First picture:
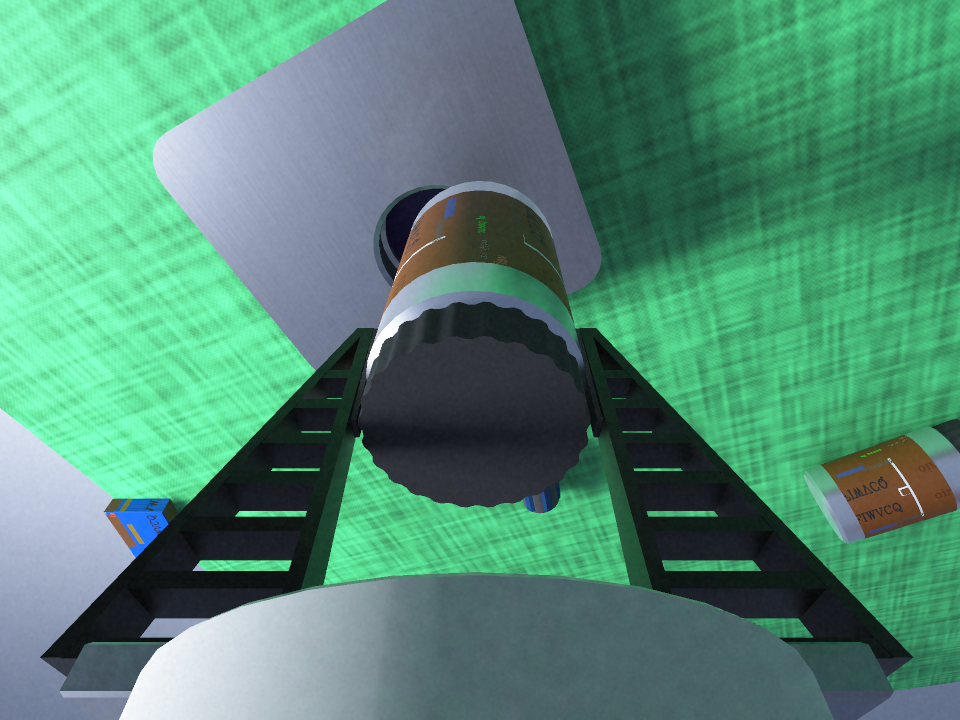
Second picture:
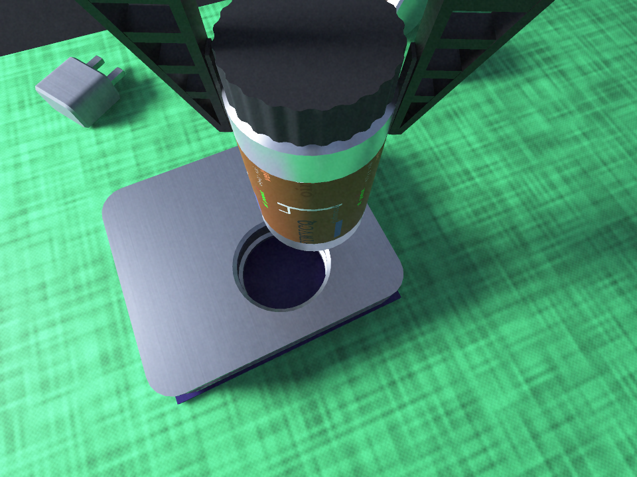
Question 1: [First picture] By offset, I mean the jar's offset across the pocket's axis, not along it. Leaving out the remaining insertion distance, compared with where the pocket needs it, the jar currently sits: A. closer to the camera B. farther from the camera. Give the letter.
A

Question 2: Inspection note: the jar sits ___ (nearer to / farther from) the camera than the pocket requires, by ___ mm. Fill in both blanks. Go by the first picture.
Nearer to, 18.5 mm

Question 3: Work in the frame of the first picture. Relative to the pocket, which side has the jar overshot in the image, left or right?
Right
